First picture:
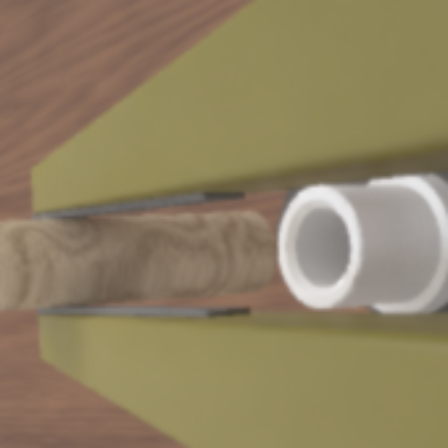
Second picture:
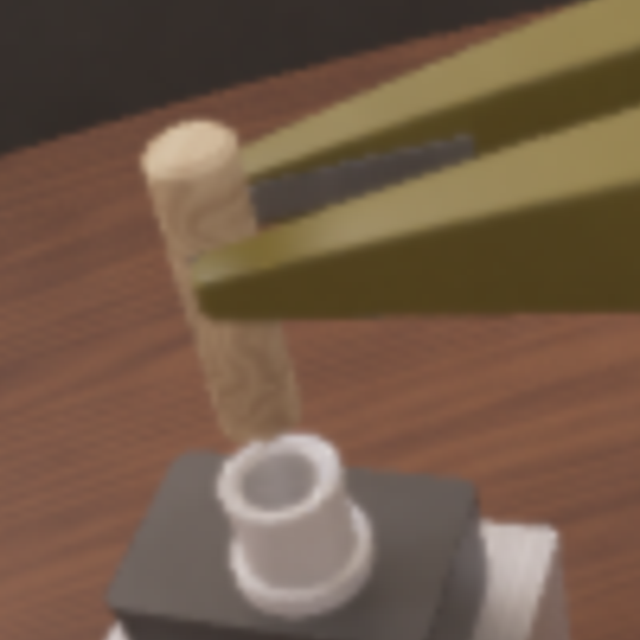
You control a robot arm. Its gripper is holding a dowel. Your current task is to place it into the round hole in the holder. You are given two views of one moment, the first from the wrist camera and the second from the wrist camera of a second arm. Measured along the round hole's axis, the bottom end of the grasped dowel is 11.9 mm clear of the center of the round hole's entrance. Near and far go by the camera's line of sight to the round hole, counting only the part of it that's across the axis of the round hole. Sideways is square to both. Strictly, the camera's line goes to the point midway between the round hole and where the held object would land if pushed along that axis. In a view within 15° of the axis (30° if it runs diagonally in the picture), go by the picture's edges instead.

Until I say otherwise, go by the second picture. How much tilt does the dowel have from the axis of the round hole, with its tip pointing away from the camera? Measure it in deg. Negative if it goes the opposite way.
0
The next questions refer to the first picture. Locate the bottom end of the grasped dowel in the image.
(256, 252)
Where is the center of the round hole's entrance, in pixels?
(316, 247)
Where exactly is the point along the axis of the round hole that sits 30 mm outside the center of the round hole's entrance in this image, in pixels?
(157, 256)
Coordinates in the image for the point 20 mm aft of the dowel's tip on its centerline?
(147, 258)
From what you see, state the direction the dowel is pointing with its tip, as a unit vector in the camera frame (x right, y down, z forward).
[0.91, -0.07, 0.41]
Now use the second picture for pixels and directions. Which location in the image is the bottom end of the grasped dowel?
(263, 422)
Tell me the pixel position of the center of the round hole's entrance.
(279, 476)
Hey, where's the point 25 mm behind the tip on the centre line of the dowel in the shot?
(227, 294)
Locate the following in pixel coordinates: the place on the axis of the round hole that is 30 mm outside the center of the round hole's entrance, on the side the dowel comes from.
(237, 330)
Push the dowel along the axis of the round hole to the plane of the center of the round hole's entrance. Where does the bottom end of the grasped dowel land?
(279, 476)
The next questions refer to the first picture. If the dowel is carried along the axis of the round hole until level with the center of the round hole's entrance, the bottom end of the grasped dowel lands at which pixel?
(316, 248)
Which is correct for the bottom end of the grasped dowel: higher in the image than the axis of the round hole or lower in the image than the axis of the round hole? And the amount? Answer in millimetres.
0.2 mm lower
